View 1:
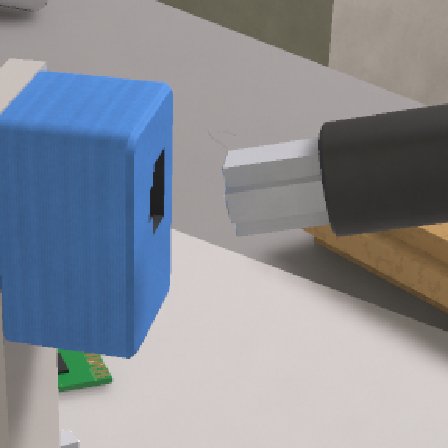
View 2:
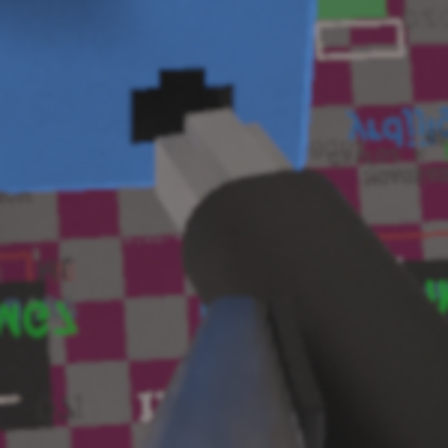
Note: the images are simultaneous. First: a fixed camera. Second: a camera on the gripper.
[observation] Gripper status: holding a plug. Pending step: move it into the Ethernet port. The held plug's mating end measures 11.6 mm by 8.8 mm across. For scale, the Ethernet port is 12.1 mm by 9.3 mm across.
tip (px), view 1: [231, 194]
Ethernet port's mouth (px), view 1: [158, 191]
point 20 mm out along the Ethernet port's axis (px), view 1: [284, 205]
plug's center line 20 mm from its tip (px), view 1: [361, 175]
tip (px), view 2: [205, 155]
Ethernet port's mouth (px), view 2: [182, 114]
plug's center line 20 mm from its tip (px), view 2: [279, 258]
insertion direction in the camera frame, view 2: [-0.12, -0.54, 0.84]
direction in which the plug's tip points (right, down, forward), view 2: [-0.34, -0.58, 0.74]
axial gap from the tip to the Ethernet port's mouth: 11.7 mm
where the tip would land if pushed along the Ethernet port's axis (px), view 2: [191, 111]
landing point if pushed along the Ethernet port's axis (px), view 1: [158, 185]
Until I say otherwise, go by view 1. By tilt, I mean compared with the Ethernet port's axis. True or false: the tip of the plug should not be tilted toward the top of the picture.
False
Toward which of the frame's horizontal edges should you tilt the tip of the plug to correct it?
Toward the top edge
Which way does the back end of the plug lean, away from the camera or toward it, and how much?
Toward the camera, 1.6 degrees.
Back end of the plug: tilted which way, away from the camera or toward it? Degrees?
Toward the camera, 1.6°
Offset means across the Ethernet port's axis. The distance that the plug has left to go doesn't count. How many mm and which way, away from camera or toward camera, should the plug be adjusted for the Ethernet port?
0.8 mm away from the camera.
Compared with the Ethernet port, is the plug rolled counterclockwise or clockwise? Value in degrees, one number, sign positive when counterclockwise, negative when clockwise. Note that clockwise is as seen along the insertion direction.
0.0
